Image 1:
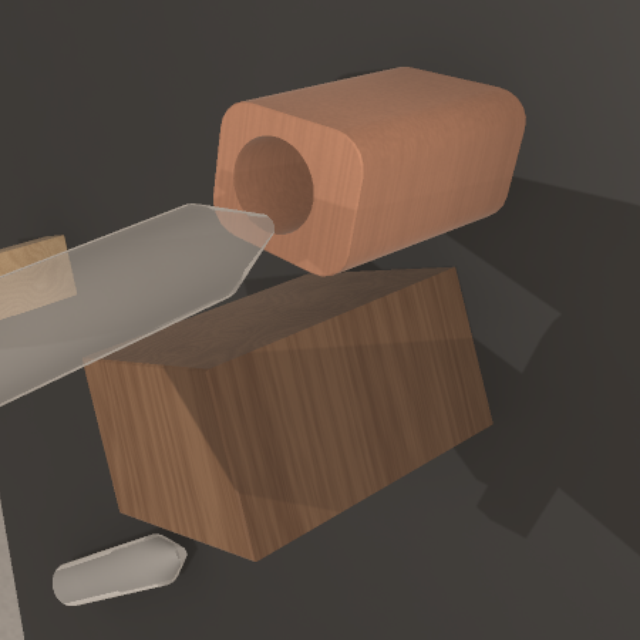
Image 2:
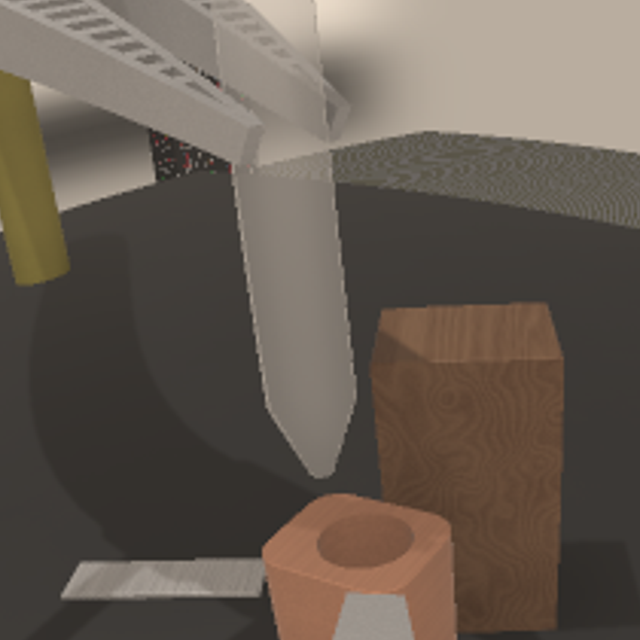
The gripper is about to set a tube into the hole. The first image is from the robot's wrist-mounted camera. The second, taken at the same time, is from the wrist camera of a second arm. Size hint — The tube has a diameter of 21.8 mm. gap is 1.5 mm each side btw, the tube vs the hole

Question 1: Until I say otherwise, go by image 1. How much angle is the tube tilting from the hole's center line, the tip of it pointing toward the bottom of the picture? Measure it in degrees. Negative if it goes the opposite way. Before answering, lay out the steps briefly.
Tip at (264, 225)
50 mm back along its center line: (94, 299)
If it were straight, that would be at (87, 282)
The difference has a component of 17.7 px toward the bottom of the picture
At about 5.09 px/mm, that's 17.7 / 5.09 = 3.5 mm
Its rear end leans asin(3.5 / 50) = 4° that way, so its tip points toward the top of the picture
So: -4

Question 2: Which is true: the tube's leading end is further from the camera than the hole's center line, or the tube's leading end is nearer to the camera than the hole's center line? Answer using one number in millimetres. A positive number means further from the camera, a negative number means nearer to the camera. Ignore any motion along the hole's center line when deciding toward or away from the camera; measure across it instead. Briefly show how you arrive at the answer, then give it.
Image 1: tip at (264, 225), hole at (271, 185)
Image 2: tip at (322, 473), hole at (365, 539)
Let g be the gap along the axis, d the offset away from image 1's camera, and s the offset downward in image 1
s ≈ 8.6 mm
In image 1 it looks 4.0 mm out along the axis: 0.69 g + 0.72 d - 0.02 s = 4.0
In image 2 it looks -8.8 mm across the axis (right is positive): 1.0 d + 0.04 s = -8.8
Solving: g = 15.6 mm, d = -9.1 mm
So: -9.1
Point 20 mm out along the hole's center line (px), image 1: (211, 202)
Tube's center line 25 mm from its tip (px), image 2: (308, 380)
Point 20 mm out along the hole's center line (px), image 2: (357, 471)
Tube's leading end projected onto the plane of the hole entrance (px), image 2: (329, 525)
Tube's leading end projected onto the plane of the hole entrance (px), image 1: (311, 210)
